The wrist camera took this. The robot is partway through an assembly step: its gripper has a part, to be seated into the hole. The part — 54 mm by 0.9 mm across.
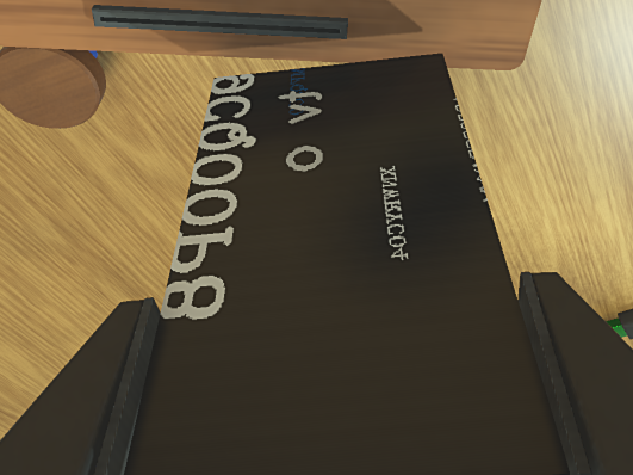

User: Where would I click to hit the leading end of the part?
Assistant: (327, 66)
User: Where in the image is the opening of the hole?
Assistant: (221, 25)
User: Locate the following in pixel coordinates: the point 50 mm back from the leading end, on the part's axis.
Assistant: (332, 242)
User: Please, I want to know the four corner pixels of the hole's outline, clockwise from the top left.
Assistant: (104, 17), (335, 28), (335, 33), (105, 21)
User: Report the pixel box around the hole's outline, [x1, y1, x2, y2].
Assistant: [104, 17, 335, 33]
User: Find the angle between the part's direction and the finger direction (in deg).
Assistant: 2°
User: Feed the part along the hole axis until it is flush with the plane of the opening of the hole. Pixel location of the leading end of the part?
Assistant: (327, 60)
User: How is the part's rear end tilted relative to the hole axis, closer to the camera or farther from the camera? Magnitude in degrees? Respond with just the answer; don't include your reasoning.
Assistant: 0°
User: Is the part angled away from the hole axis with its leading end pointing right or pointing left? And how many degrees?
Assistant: left, 1°
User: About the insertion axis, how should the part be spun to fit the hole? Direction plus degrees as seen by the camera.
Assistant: CW 10°
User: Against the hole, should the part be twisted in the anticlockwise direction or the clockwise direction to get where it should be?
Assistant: clockwise
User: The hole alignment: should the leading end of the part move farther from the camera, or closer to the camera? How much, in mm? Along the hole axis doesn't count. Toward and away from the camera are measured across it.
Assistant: closer, 6 mm
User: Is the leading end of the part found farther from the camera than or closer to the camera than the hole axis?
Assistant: farther
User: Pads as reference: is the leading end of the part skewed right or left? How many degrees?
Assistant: left, 2°
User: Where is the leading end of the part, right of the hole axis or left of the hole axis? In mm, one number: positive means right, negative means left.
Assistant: +25
